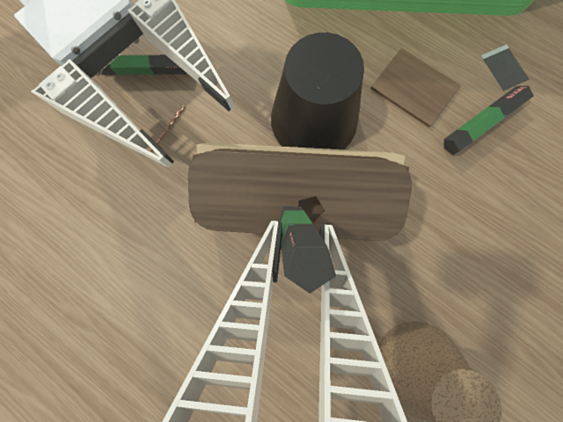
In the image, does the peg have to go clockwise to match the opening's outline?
No.

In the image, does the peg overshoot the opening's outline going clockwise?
Yes.

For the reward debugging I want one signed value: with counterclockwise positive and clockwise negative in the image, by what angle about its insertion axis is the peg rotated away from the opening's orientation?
-16°

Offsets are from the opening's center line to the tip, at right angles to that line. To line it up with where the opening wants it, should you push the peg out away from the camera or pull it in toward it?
Pull in

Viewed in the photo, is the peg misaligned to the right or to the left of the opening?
Left

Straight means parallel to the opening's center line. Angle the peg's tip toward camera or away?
toward

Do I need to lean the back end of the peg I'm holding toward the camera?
No.

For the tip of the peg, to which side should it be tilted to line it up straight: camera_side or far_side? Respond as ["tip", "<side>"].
["tip", "camera_side"]

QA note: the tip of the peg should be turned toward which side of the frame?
Right

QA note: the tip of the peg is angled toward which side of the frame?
Left

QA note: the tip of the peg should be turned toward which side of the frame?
Right
